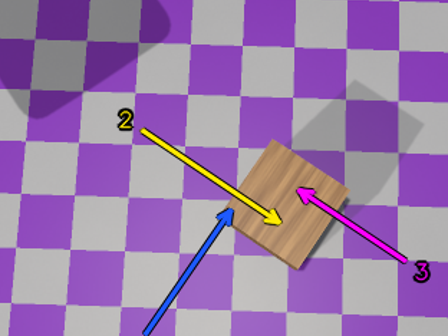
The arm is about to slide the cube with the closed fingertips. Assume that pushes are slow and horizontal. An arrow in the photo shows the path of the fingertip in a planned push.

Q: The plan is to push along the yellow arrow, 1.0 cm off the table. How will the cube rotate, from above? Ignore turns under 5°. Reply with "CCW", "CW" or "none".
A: CCW
